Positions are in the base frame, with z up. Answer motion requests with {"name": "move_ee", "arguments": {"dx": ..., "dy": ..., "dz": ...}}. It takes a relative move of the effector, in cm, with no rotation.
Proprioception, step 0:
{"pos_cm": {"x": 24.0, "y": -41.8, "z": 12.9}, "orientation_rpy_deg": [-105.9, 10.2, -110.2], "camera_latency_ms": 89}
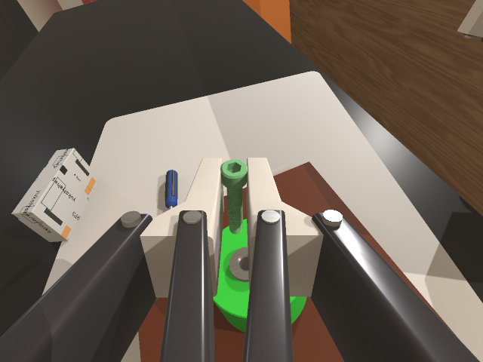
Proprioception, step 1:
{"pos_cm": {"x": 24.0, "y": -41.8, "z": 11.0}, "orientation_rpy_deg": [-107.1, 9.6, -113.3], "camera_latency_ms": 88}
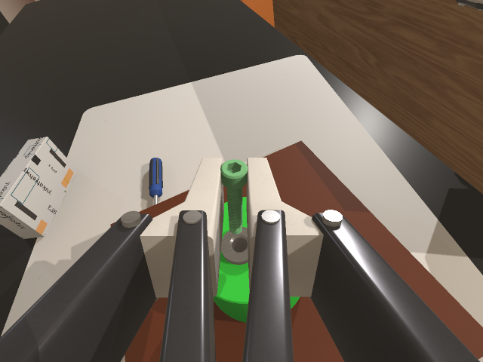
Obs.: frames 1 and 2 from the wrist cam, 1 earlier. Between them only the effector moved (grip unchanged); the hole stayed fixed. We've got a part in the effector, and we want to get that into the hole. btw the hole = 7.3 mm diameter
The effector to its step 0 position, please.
{"name": "move_ee", "arguments": {"dx": 0.0, "dy": 0.0, "dz": 1.9}}

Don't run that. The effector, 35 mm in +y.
{"name": "move_ee", "arguments": {"dx": 0.0, "dy": 3.5, "dz": 0.0}}
